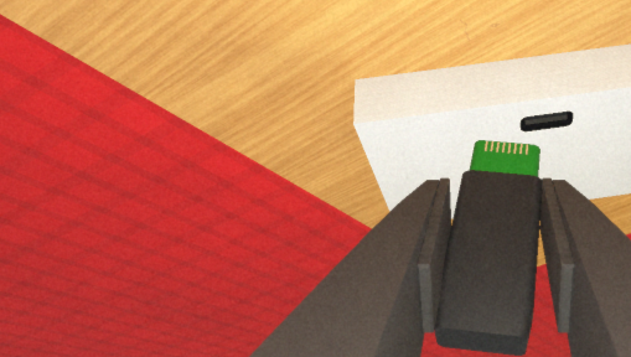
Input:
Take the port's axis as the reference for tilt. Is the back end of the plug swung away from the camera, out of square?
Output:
No
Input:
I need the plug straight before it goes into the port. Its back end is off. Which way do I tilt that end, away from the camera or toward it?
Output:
Away from the camera.
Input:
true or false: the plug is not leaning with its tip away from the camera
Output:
false
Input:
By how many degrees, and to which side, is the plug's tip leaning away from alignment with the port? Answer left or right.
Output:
13 degrees, right
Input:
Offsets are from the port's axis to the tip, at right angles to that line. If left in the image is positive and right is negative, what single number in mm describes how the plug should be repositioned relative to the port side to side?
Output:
-13 mm
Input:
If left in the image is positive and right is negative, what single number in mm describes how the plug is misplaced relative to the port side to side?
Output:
+13 mm
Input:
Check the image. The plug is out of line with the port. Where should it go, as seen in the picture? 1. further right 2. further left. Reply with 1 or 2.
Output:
1
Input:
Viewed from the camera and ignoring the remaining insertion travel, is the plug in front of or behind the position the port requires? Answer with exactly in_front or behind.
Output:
in_front
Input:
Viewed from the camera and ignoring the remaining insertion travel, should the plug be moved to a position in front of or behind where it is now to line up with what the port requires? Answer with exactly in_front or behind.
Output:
behind
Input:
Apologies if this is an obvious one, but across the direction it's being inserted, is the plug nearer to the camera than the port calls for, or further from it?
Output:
nearer
